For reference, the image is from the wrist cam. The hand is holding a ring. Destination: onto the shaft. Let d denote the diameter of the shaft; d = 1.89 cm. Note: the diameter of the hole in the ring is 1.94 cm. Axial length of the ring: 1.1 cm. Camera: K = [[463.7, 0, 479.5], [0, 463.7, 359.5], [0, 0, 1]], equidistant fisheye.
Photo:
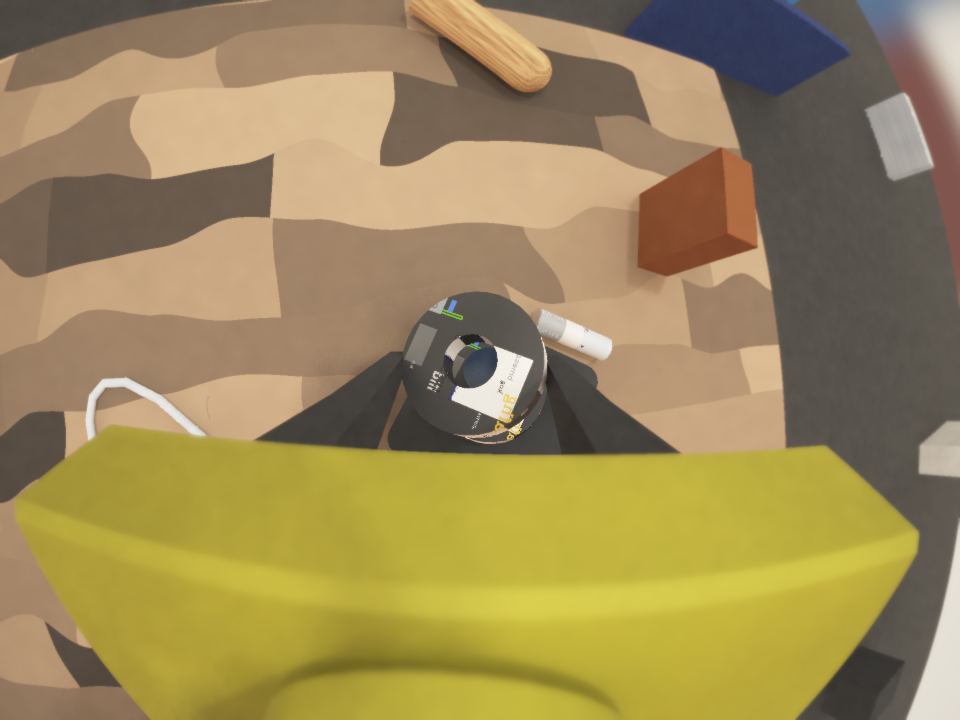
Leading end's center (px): (477, 367)
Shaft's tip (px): (487, 370)
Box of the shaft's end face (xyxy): [463, 347, 511, 394]
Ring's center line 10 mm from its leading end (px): (470, 361)
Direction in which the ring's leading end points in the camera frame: [0.23, 0.23, 0.94]
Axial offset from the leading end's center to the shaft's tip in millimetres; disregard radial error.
Hard to tell from nearly end-on: about 0 to 18 mm. A side view would settle it.
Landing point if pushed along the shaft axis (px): (479, 374)
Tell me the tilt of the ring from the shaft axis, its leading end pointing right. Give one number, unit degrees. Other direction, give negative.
10
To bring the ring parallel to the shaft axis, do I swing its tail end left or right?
Right
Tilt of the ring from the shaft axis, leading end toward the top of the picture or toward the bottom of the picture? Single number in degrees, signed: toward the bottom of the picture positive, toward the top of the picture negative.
-1
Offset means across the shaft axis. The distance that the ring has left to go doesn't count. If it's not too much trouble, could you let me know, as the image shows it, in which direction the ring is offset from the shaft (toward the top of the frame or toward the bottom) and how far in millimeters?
Toward the bottom of the frame, 1.5 mm
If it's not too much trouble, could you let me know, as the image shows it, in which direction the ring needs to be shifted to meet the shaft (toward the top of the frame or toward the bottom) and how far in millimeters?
Toward the top of the frame, 1.5 mm
